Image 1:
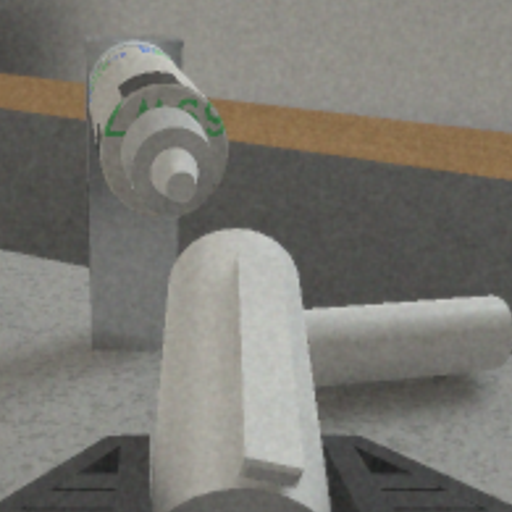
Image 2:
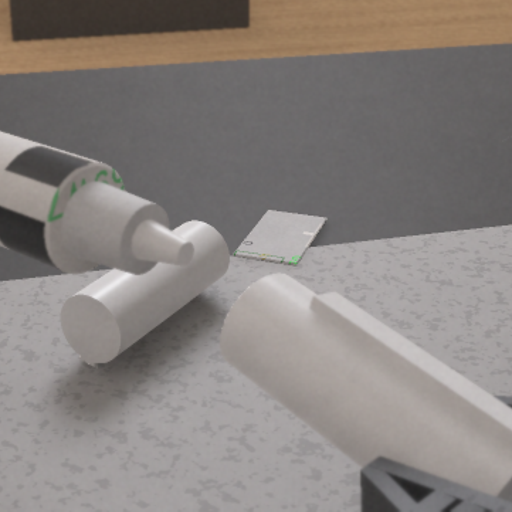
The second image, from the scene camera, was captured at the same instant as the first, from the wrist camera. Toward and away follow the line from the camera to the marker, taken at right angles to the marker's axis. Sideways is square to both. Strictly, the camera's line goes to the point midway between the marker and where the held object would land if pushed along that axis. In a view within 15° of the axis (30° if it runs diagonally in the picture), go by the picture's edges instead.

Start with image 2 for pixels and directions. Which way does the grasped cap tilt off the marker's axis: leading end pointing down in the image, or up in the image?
up
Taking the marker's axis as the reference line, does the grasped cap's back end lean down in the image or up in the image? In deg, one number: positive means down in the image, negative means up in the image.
12.8
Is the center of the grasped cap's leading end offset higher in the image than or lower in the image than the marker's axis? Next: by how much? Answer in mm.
lower, 6 mm
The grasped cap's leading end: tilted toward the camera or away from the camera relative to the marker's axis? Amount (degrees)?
away, 1.5°
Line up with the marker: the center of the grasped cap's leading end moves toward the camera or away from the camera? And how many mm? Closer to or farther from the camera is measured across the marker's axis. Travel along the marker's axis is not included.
toward, 12 mm
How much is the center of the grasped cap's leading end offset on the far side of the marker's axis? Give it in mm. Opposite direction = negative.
12
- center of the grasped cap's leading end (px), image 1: (233, 289)
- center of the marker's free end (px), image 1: (181, 187)
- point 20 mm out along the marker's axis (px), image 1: (199, 223)
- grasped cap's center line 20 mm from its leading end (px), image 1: (235, 364)
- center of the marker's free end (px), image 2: (185, 253)
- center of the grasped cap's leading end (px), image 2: (258, 318)
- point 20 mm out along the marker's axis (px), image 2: (275, 286)
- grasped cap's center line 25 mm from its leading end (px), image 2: (361, 394)
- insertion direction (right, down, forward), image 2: [-0.72, -0.23, 0.66]
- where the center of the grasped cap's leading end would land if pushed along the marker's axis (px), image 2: (209, 300)
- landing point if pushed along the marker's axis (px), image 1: (221, 265)
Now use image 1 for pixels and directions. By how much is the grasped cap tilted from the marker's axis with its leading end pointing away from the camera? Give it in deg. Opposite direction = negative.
-4.8
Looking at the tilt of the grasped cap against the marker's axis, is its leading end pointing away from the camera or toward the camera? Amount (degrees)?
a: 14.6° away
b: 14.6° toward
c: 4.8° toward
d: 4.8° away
c
